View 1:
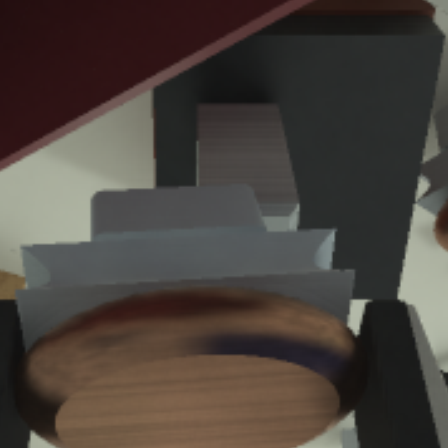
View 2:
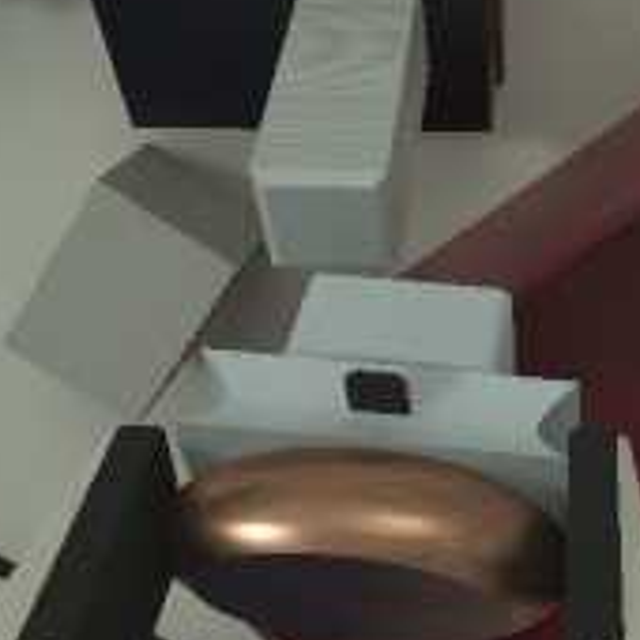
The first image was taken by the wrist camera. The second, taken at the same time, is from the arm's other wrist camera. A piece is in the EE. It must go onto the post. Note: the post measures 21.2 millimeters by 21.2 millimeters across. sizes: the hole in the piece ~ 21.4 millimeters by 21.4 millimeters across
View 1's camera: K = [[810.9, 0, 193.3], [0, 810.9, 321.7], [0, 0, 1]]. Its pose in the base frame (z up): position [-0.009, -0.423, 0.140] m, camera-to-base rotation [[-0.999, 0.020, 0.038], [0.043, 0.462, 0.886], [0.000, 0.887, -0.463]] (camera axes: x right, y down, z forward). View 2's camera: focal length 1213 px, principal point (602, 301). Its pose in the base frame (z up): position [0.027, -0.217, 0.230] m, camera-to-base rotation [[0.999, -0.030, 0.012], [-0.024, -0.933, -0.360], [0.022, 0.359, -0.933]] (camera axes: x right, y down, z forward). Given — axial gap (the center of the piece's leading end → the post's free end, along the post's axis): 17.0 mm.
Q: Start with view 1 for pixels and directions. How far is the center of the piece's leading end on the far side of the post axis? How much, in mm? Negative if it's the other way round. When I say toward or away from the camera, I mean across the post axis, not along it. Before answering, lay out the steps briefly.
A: View 1: leading end at (173, 256), post at (247, 250)
View 2: leading end at (418, 347), post at (325, 227)
Let g be the gap along the axis, d the offset away from view 1's camera, and s the offset to the right in view 1
s ≈ -15.1 mm
In view 1 it looks -0.5 mm out along the axis: 0.53 g + 0.85 d + 0.07 s = -0.5
In view 2 it looks 15.2 mm out along the axis: 0.7 g - 0.67 d + 0.23 s = 15.2
Solving: g = 17.1 mm, d = -10.0 mm
=> -10.0

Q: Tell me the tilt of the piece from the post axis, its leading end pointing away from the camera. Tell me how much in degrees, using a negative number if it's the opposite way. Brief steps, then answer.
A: If it were straight, the piece would be seen about 32° from end-on
It's seen about 33° from end-on
Its back end leans 33 - 32 = 1° away from the camera, so its leading end points towards the camera
=> -1

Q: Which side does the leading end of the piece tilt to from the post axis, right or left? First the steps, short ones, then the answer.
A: Leading end at (173, 256)
30 mm back along its center line: (189, 354)
If it were straight, that would be at (170, 354)
The difference has a component of 19.3 px right
At about 6.13 px/mm, that's 19.3 / 6.13 = 3.1 mm
Its back end leans asin(3.1 / 30) = 6° that way, so its leading end points left
=> Left
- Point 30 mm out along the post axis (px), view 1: (256, 335)
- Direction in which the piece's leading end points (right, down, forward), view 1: [-0.11, -0.60, 0.79]
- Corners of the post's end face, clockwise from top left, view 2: (261, 186), (374, 187), (385, 266), (280, 265)
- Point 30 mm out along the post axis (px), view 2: (295, 373)
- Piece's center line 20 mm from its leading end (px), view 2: (391, 451)
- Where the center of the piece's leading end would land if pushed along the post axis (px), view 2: (428, 269)
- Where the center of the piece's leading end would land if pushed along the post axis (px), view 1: (175, 213)
